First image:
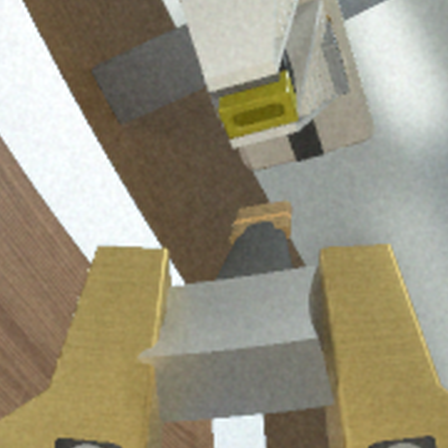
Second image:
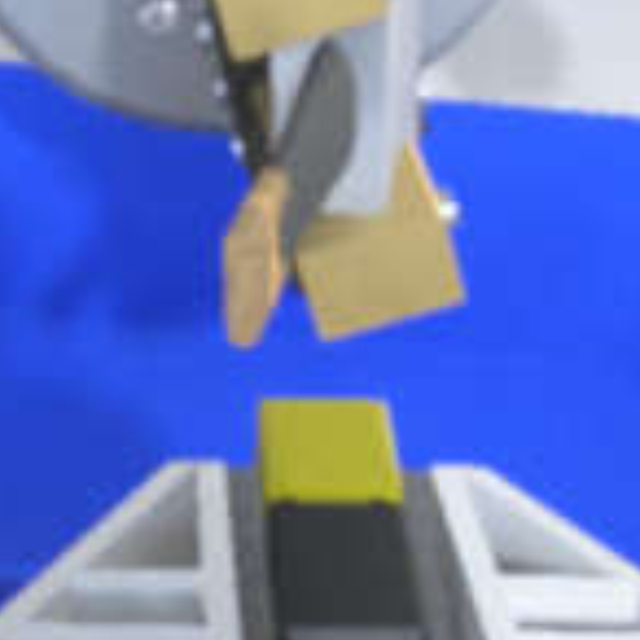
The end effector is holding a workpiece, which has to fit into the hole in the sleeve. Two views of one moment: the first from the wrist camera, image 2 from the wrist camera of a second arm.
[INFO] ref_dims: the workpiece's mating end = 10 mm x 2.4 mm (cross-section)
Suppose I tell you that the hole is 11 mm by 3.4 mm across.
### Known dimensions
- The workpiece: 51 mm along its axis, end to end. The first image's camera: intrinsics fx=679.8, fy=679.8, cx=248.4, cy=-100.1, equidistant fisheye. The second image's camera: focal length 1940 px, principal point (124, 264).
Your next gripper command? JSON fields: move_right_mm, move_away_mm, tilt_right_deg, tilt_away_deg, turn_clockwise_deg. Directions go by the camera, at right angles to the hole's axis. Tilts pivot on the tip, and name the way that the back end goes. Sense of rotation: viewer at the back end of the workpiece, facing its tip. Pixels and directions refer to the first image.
{"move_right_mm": -1.0, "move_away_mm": -3.7, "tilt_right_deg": 4, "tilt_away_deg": 16, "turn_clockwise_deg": -5}

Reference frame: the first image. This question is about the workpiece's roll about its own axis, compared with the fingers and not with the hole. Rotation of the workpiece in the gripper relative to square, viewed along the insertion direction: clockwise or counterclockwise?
Counterclockwise

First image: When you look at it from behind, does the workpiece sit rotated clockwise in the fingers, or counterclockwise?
counterclockwise
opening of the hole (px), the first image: (258, 116)
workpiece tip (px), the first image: (264, 209)
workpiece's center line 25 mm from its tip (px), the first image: (253, 277)
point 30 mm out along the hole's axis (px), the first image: (259, 207)
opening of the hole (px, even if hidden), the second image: (314, 498)
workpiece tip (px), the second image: (239, 293)
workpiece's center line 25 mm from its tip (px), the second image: (309, 152)
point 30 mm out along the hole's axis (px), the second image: (286, 268)
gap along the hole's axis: 2.64 cm
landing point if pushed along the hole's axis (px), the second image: (255, 498)
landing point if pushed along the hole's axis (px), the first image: (263, 131)
